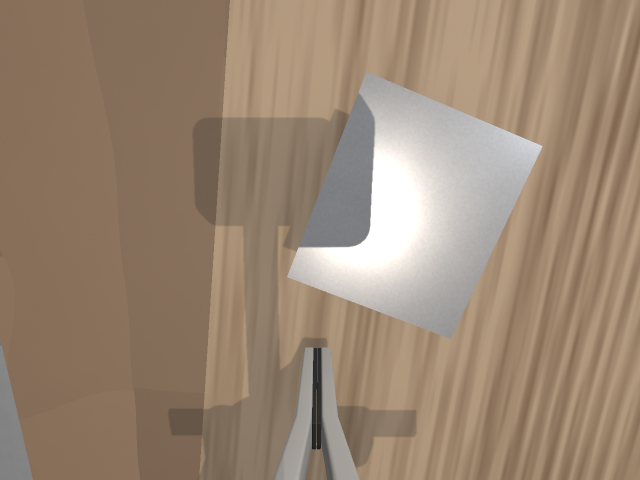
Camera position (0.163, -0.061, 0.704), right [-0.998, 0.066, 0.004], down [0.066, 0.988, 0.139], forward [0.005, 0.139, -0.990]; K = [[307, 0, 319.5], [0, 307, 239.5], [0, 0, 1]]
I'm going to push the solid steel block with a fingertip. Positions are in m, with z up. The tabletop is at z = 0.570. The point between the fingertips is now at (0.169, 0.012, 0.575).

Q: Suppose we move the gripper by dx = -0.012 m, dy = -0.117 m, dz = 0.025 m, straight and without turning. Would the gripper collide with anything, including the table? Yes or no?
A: Yes
